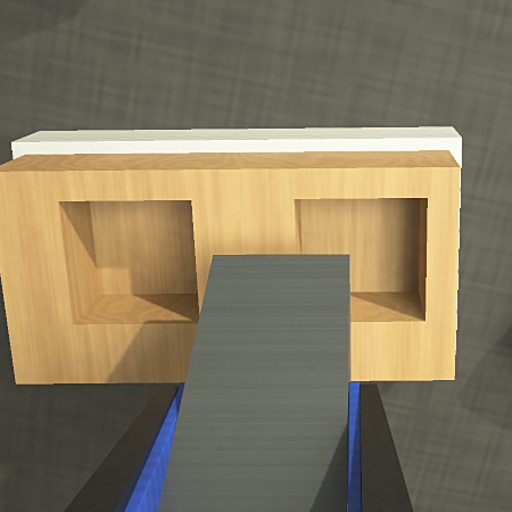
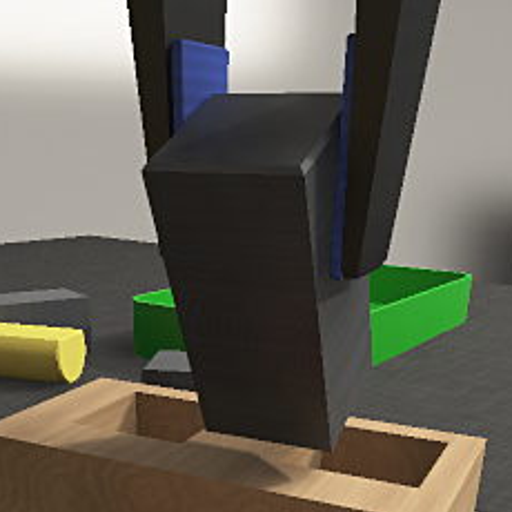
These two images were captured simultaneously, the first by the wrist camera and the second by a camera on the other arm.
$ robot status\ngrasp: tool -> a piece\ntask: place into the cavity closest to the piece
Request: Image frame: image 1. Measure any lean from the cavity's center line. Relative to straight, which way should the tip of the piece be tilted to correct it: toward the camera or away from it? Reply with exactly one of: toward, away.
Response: away
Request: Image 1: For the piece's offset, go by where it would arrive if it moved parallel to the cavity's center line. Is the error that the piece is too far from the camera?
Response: Yes
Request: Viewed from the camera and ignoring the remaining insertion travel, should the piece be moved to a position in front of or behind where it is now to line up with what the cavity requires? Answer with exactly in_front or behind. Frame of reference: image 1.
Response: in_front
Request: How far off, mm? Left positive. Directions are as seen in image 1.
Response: 15.4 mm
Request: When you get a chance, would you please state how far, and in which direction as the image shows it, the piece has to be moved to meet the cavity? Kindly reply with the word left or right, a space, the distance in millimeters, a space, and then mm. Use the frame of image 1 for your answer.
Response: right 15.4 mm
